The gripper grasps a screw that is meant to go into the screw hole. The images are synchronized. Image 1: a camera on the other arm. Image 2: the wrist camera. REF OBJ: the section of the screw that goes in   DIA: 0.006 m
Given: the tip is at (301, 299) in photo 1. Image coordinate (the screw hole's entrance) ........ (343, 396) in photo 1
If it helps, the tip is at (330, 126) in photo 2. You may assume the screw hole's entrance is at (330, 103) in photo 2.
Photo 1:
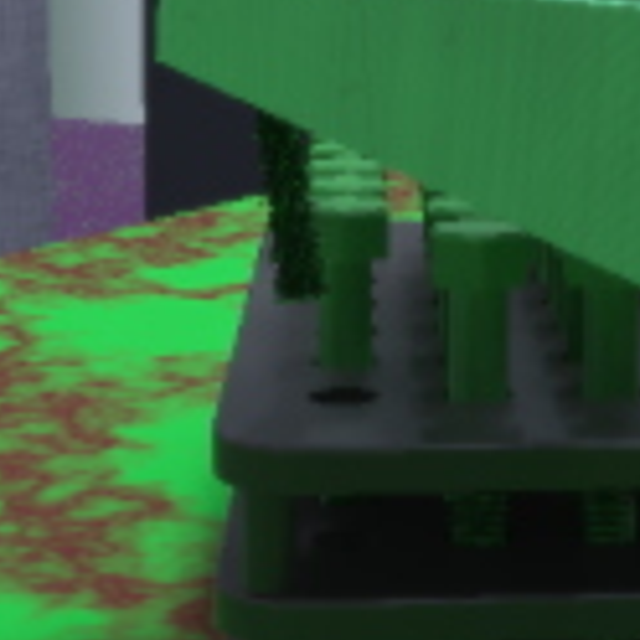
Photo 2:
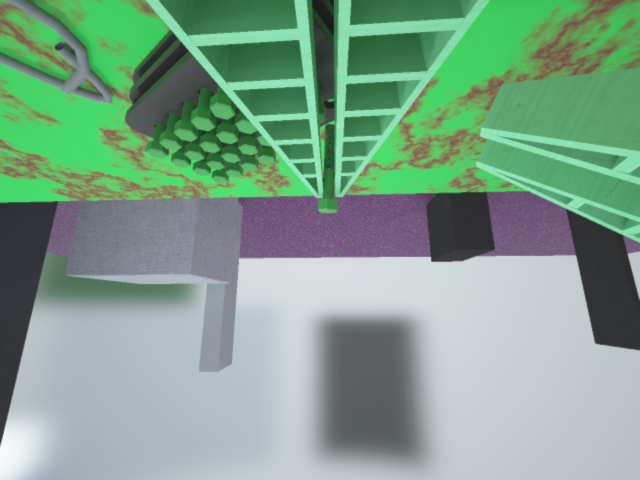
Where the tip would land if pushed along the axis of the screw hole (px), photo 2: (330, 110)
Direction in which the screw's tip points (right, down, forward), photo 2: [0.03, -1.00, 0.06]
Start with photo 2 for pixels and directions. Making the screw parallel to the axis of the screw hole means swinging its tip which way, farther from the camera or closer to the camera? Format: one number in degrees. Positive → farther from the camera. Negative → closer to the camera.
10
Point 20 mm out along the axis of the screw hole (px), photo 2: (330, 139)
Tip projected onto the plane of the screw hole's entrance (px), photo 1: (302, 390)
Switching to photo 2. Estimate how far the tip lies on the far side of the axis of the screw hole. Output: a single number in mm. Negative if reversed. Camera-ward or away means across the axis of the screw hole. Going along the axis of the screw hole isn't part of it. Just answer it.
4.9
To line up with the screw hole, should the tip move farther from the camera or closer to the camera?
Closer
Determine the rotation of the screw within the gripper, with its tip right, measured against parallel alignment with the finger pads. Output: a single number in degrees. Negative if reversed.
4
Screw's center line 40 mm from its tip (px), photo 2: (328, 204)
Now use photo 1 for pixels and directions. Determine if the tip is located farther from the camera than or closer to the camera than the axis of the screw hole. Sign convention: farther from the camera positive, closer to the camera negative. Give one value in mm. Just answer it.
2.8
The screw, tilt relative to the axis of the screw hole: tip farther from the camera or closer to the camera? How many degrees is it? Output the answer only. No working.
Closer, 7°
